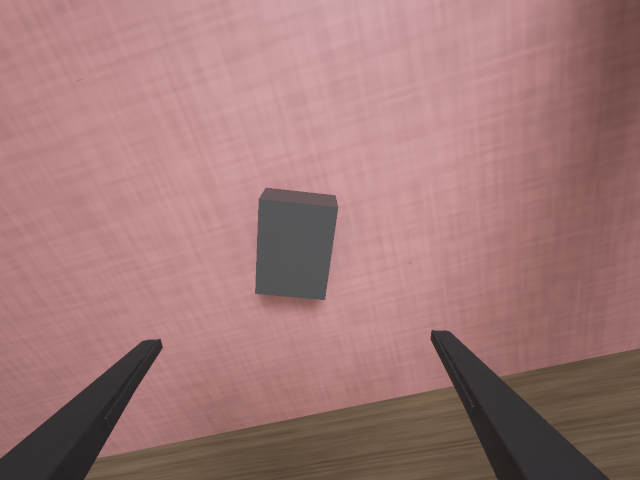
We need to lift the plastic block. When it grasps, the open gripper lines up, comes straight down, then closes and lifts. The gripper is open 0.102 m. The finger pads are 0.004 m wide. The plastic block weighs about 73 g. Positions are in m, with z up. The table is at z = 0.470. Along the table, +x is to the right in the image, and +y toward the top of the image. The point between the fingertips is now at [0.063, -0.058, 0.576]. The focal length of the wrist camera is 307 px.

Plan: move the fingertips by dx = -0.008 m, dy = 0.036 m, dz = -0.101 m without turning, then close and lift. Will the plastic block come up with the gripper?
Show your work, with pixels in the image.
Open fingertips: [210, 188] and [371, 183]
Their height above the table: 0.005 m
Way in: clear.
The fingers overlap it by 0.022 m from their tips.
They meet a corner or a slope.
That's too steep for friction to hold.
Answer: No

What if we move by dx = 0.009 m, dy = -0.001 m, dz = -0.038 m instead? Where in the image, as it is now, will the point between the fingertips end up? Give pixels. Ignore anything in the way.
[318, 286]

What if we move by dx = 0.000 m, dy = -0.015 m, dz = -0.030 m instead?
[300, 320]

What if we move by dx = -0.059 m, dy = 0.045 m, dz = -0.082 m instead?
[198, 177]

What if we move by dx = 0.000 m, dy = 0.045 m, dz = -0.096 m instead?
[303, 172]

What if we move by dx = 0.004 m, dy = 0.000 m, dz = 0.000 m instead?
[306, 338]

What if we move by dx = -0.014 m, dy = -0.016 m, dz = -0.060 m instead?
[279, 288]

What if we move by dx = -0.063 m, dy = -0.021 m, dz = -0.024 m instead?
[167, 340]

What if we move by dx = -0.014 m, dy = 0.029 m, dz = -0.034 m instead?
[267, 234]
